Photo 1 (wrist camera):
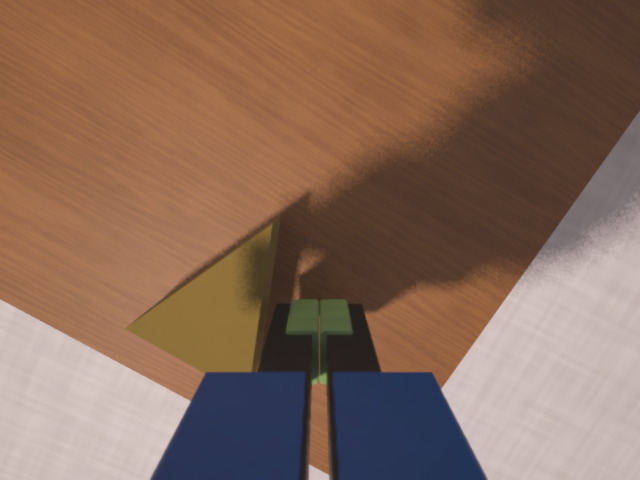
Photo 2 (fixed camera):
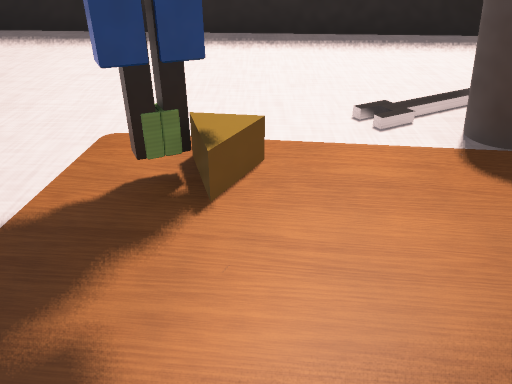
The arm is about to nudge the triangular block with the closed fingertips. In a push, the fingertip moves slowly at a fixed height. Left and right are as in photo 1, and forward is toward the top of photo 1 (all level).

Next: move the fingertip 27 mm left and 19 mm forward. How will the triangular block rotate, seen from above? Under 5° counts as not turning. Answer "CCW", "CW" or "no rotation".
CCW
